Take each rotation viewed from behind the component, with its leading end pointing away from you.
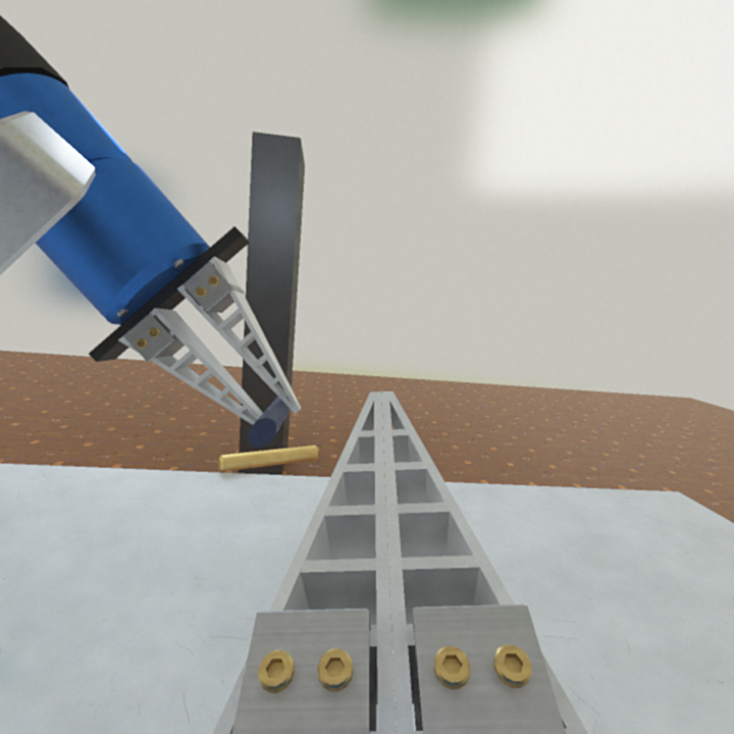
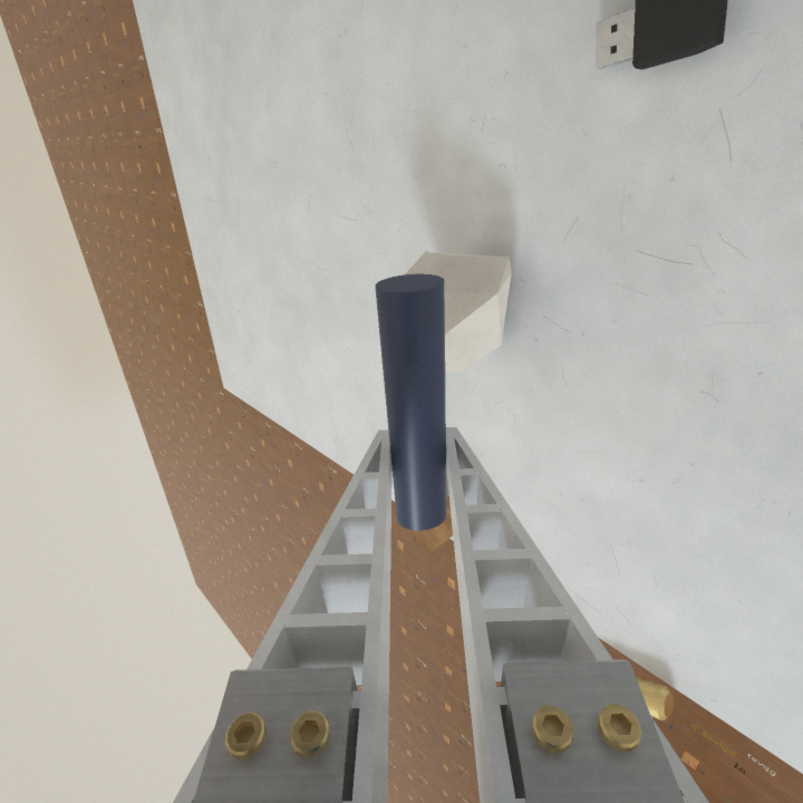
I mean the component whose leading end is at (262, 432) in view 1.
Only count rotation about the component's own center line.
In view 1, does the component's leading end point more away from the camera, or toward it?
Toward

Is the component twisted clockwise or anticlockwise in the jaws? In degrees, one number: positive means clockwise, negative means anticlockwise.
8

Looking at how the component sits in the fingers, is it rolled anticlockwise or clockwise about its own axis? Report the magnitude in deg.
8° clockwise
